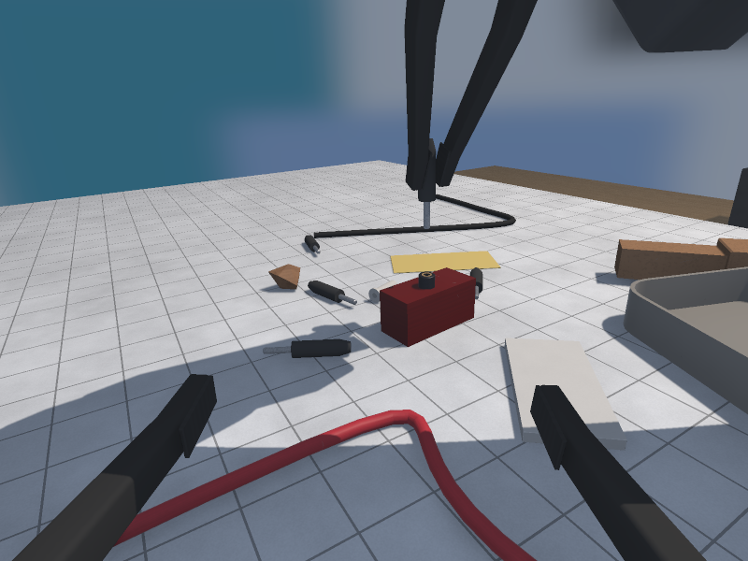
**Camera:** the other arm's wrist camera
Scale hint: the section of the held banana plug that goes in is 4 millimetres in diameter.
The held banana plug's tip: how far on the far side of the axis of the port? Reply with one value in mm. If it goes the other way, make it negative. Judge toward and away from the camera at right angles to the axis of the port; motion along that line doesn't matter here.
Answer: 0.0
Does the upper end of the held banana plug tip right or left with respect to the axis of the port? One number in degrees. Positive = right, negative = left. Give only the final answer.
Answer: 0
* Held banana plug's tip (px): [426, 228]
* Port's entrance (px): [426, 274]
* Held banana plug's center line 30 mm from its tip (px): [426, 180]
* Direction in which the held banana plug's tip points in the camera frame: [0.04, 0.92, 0.38]
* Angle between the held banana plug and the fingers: 24°
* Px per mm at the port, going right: 1.5
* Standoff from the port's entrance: 31.0 mm
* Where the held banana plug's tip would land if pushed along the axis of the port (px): [426, 274]
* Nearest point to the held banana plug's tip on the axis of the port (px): [426, 228]
